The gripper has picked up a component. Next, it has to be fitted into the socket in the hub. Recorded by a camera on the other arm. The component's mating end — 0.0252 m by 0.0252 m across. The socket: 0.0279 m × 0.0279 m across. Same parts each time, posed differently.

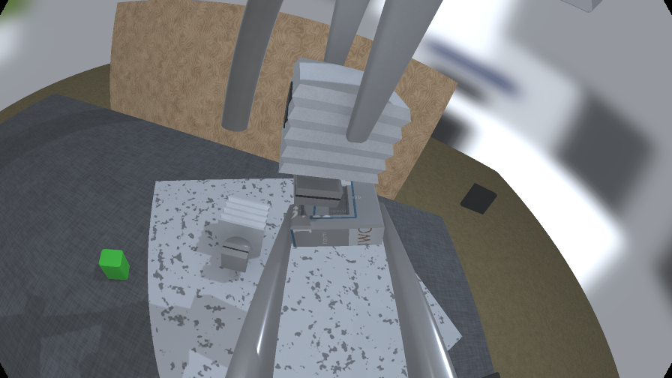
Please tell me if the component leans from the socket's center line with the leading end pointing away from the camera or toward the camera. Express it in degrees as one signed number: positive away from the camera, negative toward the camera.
9
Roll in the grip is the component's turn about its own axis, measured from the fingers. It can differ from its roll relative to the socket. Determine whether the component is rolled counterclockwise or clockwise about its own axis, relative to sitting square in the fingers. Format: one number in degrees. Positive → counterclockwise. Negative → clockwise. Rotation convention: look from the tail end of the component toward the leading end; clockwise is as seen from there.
-8
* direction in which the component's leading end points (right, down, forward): [-0.27, 0.69, 0.67]
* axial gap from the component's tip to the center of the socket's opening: 6.1 mm

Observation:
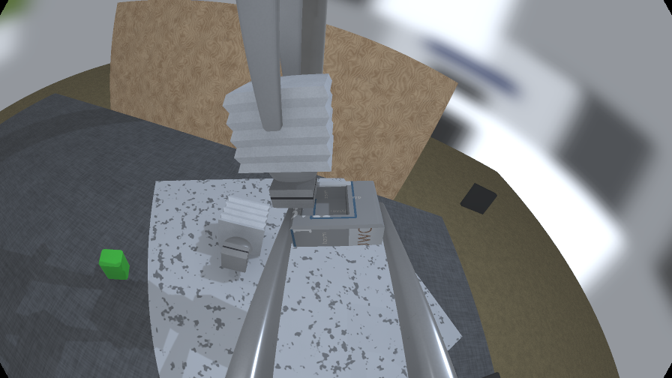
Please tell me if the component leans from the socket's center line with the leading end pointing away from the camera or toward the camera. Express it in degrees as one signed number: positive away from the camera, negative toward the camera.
-1
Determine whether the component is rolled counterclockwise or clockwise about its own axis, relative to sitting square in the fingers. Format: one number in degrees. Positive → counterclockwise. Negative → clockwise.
1
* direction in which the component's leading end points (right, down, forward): [0.02, 0.81, 0.58]
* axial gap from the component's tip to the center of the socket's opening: 0.3 mm

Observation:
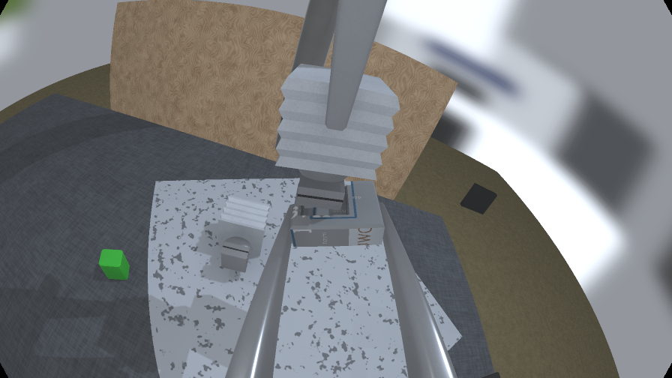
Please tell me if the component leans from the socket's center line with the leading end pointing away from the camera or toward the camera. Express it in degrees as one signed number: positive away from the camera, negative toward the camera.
3
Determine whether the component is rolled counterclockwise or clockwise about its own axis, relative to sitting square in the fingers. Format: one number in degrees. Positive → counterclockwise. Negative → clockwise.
0
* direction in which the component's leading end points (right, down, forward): [-0.18, 0.78, 0.60]
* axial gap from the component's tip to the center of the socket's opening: 3.9 mm

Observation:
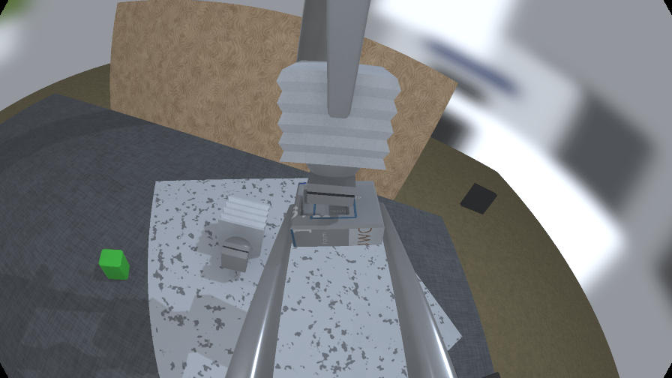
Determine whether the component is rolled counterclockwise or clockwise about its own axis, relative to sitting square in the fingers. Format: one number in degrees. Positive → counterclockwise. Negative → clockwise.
-3
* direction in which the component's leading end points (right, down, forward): [-0.07, 0.81, 0.59]
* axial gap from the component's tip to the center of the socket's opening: 7.6 mm

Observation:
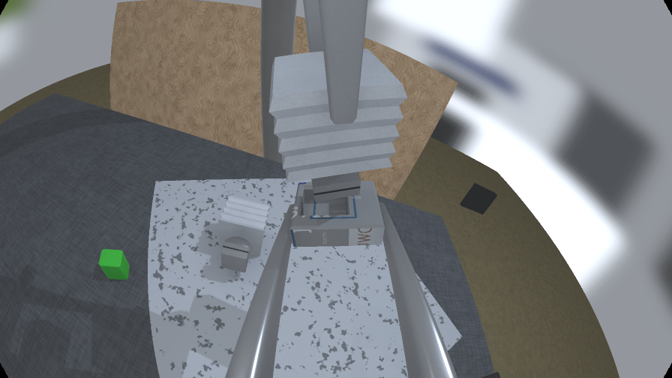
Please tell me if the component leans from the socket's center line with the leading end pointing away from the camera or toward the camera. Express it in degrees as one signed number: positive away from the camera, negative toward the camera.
16
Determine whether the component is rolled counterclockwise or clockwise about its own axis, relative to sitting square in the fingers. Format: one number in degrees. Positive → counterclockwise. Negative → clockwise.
0
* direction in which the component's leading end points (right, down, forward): [0.01, 0.62, 0.79]
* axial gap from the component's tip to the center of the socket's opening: 11.7 mm

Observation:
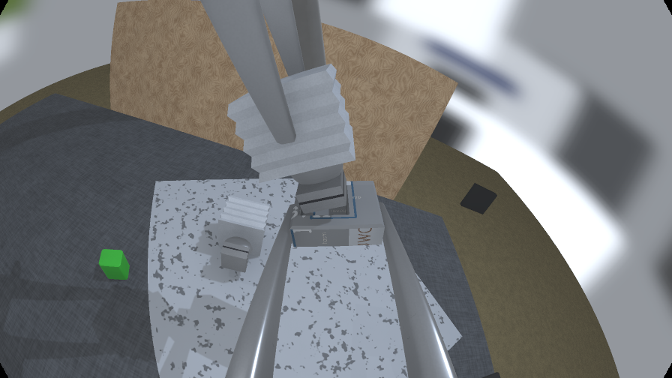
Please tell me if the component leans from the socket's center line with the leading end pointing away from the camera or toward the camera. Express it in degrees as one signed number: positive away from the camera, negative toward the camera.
-3
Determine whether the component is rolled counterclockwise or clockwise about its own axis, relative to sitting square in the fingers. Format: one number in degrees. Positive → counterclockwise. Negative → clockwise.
2
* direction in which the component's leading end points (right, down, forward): [0.26, 0.80, 0.54]
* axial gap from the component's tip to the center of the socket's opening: 3.9 mm

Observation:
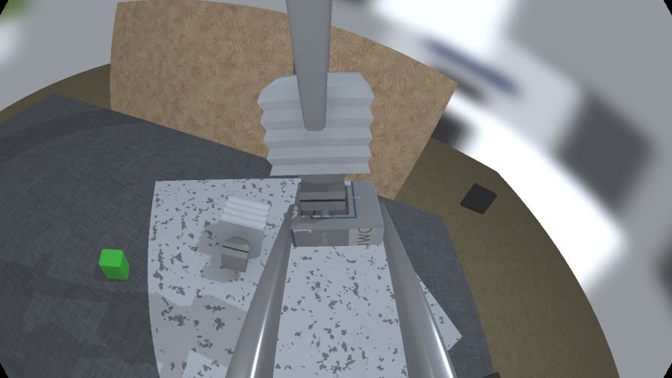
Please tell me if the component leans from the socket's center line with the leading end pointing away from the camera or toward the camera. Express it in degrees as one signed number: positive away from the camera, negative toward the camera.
0
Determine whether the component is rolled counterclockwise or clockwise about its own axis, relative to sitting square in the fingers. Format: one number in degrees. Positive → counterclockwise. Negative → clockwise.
0
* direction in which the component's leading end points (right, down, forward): [0.02, 0.81, 0.59]
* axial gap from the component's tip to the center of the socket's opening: 1.1 mm

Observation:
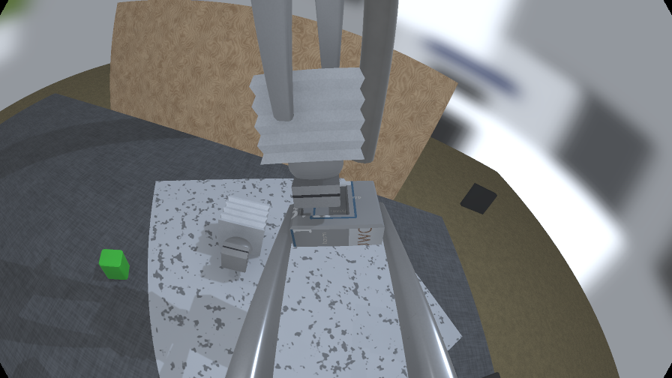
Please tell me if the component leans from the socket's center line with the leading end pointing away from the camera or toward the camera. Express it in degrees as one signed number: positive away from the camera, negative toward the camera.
-7
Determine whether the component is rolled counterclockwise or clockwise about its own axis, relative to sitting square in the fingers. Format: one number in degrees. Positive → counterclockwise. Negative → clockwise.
22
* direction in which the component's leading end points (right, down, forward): [0.03, 0.88, 0.48]
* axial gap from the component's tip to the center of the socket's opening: 5.8 mm
